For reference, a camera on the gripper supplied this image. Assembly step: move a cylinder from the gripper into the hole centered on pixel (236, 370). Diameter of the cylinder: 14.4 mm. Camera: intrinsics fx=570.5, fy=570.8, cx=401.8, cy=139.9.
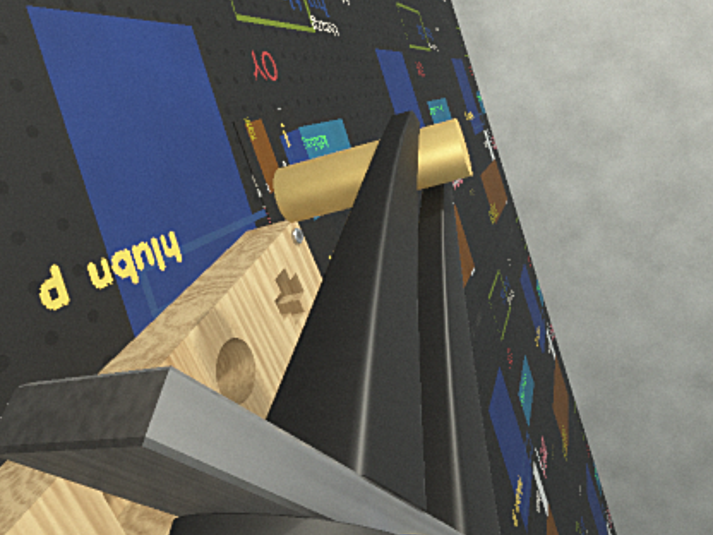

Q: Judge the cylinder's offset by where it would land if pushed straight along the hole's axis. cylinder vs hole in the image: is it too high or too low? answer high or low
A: high
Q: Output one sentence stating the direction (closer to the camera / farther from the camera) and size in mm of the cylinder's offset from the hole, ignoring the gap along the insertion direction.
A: The cylinder is 19 mm closer to the camera.
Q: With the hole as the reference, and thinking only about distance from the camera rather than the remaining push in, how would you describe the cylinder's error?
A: Closer to the camera than the target
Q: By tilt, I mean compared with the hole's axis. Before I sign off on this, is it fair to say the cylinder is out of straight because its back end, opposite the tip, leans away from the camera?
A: Yes
